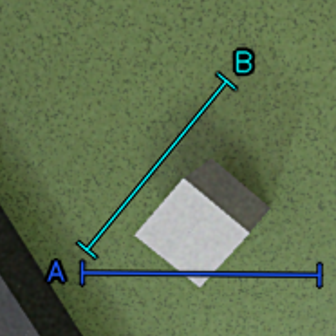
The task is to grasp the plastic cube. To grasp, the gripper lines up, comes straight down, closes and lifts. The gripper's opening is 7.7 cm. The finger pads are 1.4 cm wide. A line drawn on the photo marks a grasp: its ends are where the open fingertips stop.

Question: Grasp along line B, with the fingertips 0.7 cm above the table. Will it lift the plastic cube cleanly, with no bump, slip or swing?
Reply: No.
